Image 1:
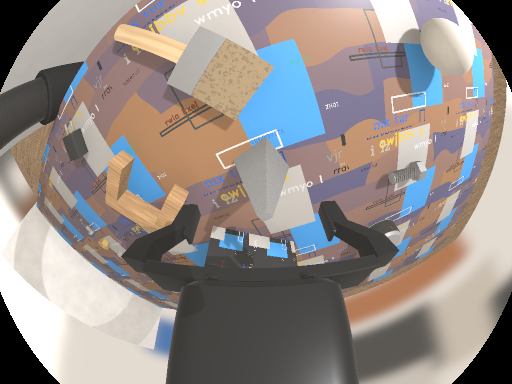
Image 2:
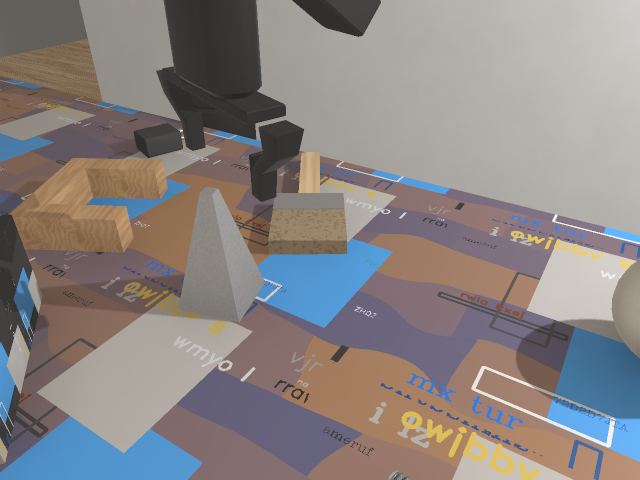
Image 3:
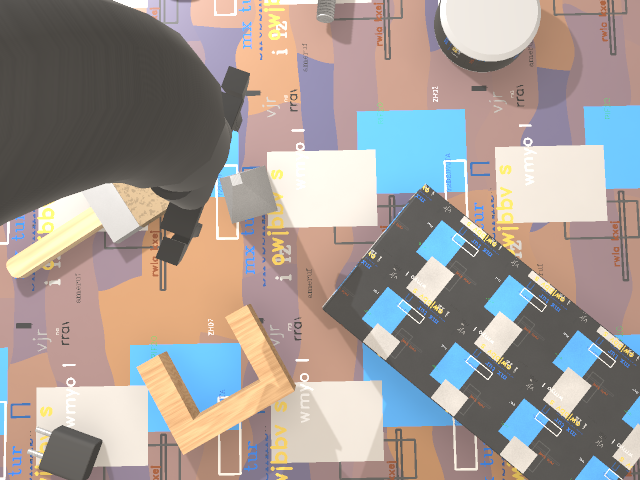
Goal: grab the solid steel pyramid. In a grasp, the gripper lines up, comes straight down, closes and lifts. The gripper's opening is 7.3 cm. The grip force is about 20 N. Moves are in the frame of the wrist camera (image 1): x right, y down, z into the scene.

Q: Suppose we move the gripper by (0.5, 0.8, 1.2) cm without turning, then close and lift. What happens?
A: The fingers miss it, and close on air.

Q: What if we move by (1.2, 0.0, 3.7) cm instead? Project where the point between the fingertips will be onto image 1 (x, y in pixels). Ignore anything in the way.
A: (273, 204)

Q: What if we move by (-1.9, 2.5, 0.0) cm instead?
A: (227, 249)
